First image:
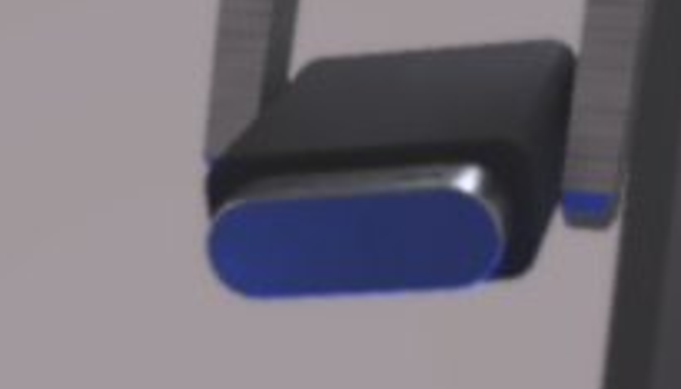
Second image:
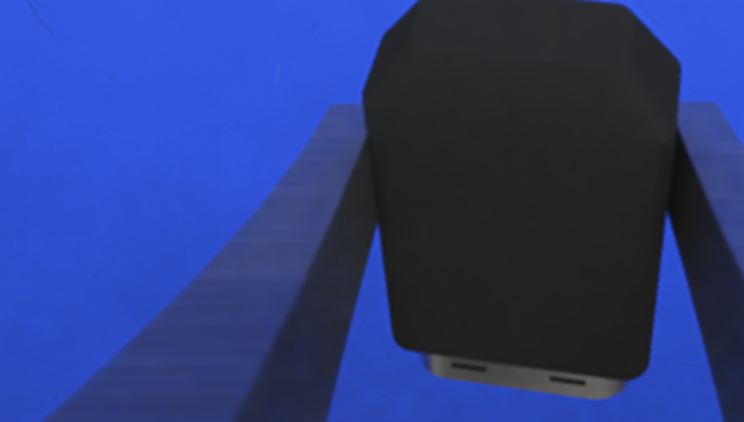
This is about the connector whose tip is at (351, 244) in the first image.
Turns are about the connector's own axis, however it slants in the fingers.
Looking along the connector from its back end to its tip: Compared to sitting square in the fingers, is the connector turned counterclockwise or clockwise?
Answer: Clockwise

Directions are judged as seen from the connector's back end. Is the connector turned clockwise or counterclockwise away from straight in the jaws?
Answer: Clockwise

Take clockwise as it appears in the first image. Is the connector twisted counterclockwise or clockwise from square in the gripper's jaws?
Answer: Counterclockwise

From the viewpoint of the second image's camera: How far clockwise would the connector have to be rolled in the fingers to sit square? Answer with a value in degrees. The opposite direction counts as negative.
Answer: -9
